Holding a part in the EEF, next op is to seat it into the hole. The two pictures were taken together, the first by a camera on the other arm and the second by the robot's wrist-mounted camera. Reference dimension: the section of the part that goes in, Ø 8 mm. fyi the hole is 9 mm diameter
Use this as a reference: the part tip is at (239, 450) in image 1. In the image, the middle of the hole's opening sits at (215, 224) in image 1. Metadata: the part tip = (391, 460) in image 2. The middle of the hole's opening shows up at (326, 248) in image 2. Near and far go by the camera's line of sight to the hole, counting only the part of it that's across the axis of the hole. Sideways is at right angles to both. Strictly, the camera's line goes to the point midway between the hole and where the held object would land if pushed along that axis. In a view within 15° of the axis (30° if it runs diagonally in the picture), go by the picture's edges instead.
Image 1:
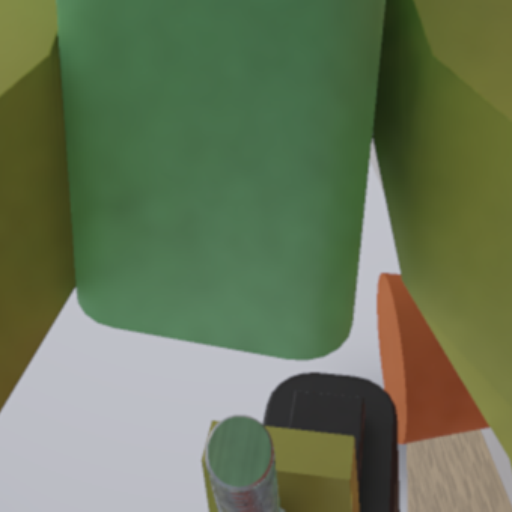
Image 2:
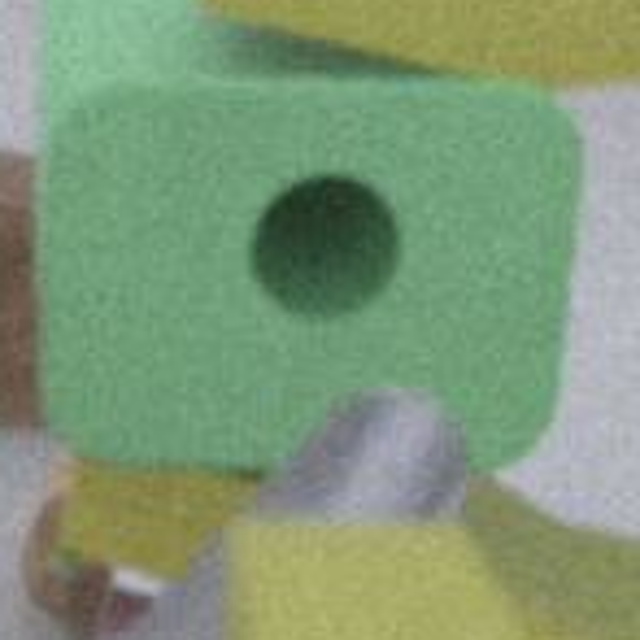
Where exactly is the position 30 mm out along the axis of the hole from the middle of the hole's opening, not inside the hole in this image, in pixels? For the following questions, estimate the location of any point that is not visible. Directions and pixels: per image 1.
(212, 440)

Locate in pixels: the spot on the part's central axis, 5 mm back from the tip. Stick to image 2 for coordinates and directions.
(366, 492)

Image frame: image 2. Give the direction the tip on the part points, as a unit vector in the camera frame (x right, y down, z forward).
[0.39, -0.35, 0.85]

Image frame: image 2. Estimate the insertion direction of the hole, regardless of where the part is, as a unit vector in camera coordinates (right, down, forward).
[0.03, -0.38, 0.92]

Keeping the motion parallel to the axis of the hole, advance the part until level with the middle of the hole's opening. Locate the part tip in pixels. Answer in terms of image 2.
(321, 298)

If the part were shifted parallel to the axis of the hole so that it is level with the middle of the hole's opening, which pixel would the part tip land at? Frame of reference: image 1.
(246, 229)

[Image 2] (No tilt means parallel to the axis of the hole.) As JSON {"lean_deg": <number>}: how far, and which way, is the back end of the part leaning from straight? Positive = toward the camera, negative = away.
{"lean_deg": 10}

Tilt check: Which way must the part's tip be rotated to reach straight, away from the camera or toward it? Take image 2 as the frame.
The tip must be rotated 10° toward the camera.

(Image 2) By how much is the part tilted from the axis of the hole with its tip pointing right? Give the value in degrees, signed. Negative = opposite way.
19

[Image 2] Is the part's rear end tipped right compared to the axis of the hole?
No

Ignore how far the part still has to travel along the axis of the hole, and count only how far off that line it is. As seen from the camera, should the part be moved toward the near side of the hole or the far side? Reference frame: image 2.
near

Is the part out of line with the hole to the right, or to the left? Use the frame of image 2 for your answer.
left
